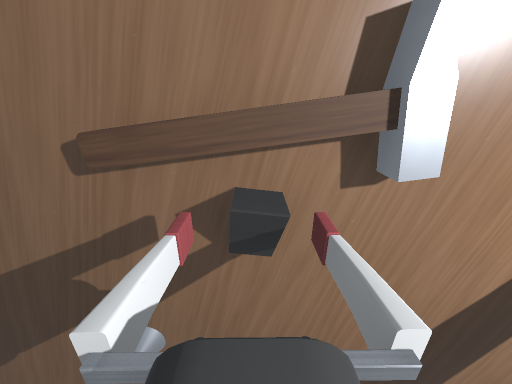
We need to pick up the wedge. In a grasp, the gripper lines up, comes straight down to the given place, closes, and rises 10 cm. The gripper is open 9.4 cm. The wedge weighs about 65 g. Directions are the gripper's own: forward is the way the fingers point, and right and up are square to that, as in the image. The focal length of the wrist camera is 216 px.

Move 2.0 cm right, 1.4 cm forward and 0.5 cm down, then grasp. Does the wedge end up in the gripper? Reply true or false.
true

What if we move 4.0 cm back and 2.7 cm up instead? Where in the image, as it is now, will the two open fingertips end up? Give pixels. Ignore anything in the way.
(169, 222) and (335, 221)

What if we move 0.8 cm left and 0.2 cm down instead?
(182, 228) and (301, 228)

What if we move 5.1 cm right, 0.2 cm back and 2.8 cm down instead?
(257, 256) and (370, 256)
